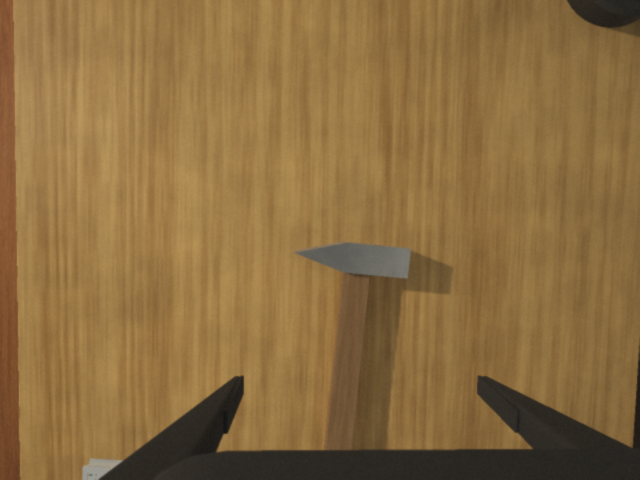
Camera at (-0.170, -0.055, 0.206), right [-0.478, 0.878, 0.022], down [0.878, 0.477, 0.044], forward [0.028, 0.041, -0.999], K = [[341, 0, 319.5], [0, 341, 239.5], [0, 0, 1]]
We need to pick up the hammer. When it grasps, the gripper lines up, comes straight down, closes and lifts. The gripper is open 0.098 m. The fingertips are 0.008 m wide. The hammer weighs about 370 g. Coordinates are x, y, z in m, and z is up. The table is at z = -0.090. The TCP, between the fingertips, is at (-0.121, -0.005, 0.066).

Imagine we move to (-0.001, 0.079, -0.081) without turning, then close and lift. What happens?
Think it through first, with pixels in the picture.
Open fingertips: (298, 469) and (411, 468)
Their height above the table: 0.009 m
Way in: clear.
The fingers overlap it by 0.009 m from their tips.
Width at the pads: 0.020 m
Once gripped, the pads press on it head-on.
Weight: about 370 g
Center of mass: (359, 271), 0.174 m horizontally from the middle of where it's gripped
That's more twist than the pads can resist.
Answer: It swings in the fingers, since they grip too far from its center of mass.
